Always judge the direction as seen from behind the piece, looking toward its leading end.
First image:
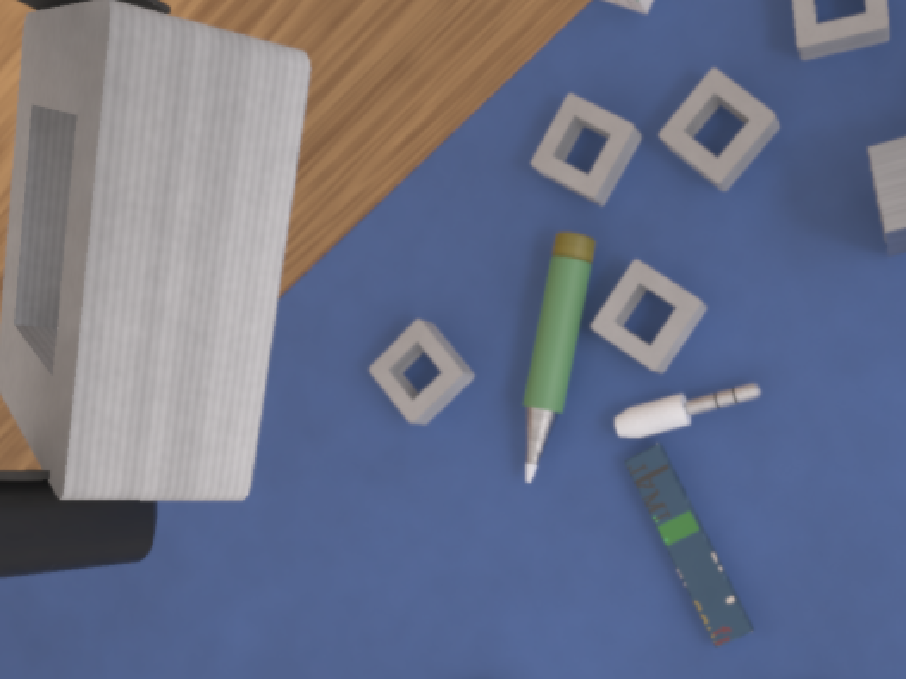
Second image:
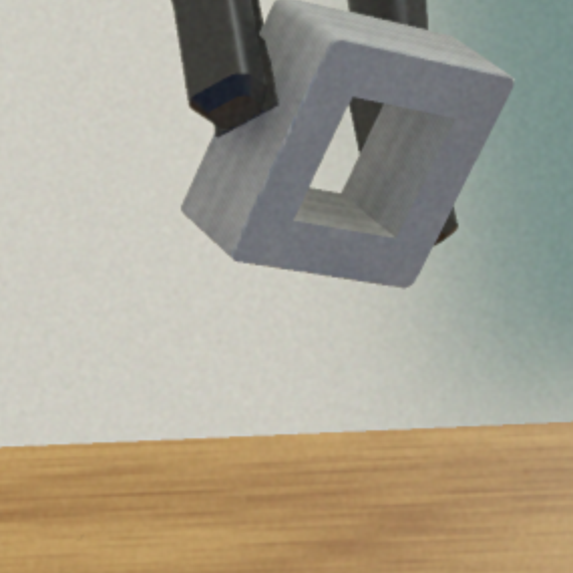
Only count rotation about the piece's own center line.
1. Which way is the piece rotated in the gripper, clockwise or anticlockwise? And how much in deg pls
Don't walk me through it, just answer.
clockwise, 18°
